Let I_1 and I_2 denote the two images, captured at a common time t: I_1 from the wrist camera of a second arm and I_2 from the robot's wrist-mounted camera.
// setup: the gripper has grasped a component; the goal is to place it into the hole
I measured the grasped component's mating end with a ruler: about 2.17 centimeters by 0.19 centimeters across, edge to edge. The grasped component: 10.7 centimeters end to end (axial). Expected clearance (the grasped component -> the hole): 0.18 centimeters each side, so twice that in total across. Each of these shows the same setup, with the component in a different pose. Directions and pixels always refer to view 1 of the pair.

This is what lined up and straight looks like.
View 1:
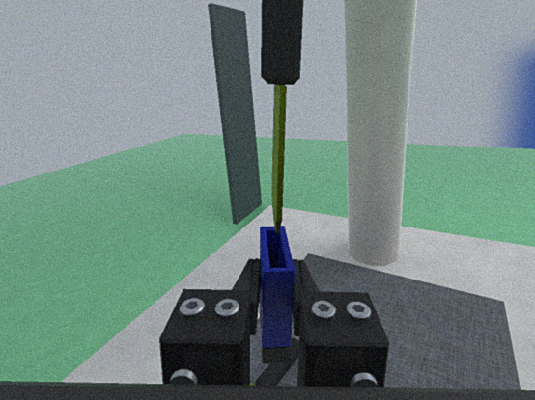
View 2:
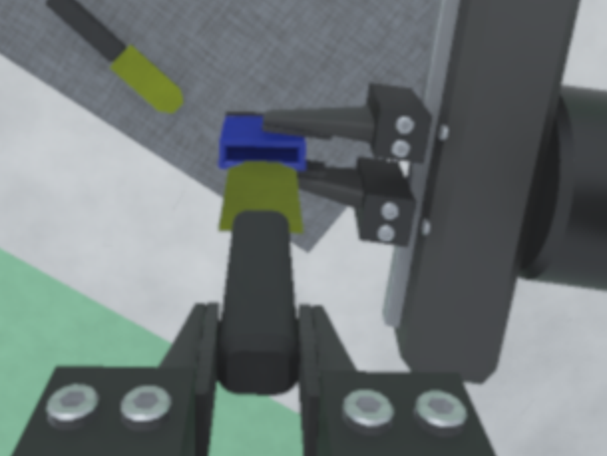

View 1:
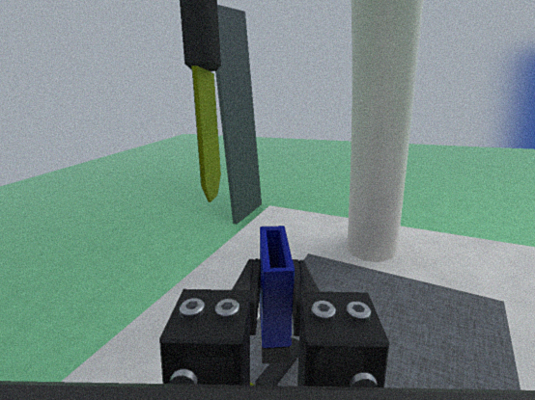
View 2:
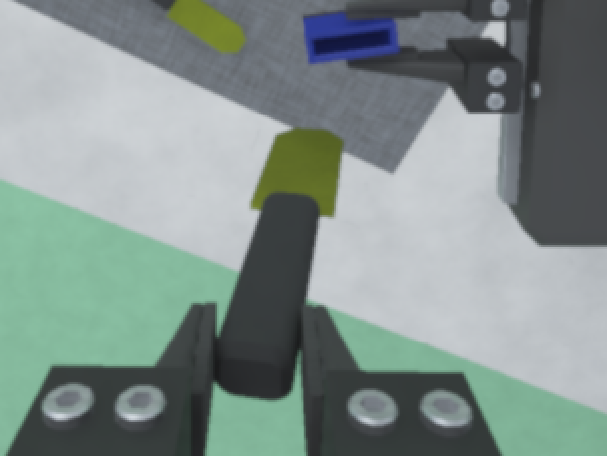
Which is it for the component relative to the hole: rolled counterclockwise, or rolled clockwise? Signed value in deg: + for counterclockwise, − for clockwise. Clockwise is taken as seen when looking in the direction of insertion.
-10
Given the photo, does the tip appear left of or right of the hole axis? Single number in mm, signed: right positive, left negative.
-24.0
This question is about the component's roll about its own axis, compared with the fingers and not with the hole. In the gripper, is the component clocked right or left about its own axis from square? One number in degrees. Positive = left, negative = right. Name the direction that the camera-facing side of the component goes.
0
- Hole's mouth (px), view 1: [275, 245]

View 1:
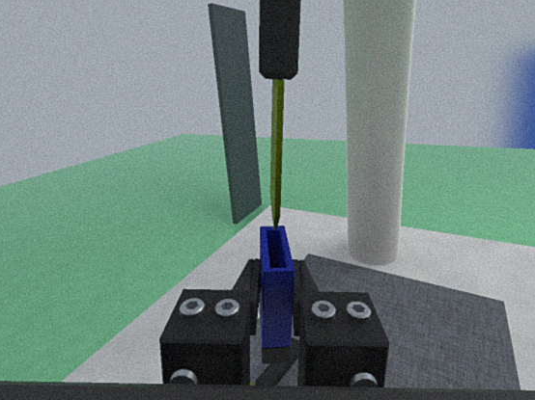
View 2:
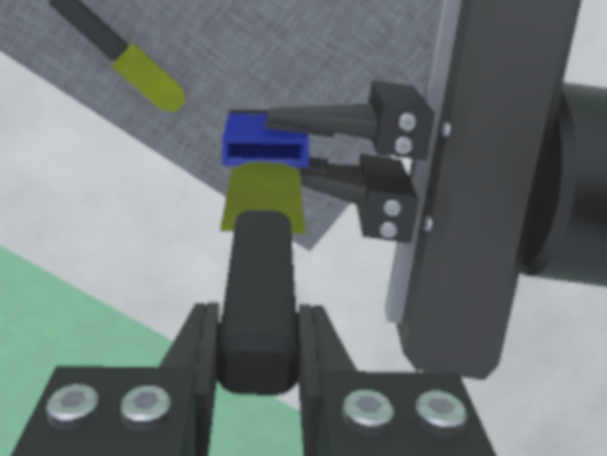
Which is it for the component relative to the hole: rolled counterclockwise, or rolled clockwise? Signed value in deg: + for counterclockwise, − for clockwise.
0
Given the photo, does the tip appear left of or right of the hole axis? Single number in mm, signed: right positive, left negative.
-0.6
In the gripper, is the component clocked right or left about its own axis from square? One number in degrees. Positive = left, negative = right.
0
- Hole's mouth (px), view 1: [275, 245]
